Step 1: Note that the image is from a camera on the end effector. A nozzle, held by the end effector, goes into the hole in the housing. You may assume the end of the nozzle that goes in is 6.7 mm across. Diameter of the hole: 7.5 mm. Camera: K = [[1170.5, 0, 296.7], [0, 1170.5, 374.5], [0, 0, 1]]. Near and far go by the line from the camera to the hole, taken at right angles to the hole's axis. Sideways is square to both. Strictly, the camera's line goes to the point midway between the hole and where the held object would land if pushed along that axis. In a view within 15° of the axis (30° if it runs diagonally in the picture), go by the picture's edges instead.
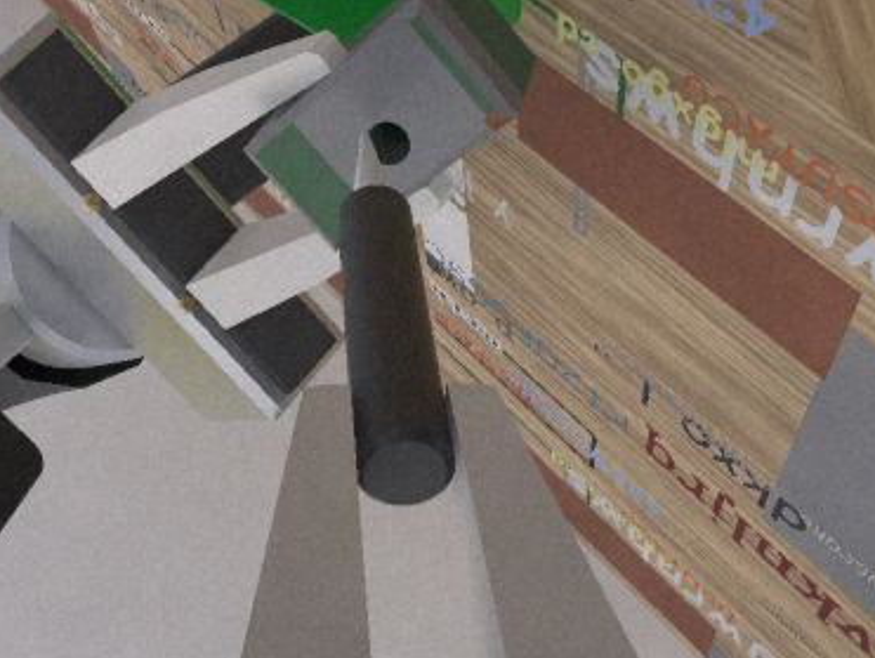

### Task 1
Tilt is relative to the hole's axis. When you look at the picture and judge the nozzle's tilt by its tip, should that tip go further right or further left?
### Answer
The tip should go further right.
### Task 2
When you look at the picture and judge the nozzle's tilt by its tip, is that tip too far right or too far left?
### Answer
The tip is too far left.
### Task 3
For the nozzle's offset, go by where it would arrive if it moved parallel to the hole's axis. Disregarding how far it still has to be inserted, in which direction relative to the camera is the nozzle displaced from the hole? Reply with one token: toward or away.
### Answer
toward
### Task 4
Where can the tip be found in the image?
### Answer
(365, 135)
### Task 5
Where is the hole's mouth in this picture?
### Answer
(387, 143)
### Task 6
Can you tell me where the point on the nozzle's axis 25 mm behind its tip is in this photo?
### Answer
(373, 207)
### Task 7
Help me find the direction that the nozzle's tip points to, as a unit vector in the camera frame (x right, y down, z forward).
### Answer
[0.00, -0.57, 0.82]
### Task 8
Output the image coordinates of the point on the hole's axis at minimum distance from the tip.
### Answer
(381, 155)
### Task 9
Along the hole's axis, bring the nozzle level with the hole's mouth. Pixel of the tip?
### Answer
(371, 124)
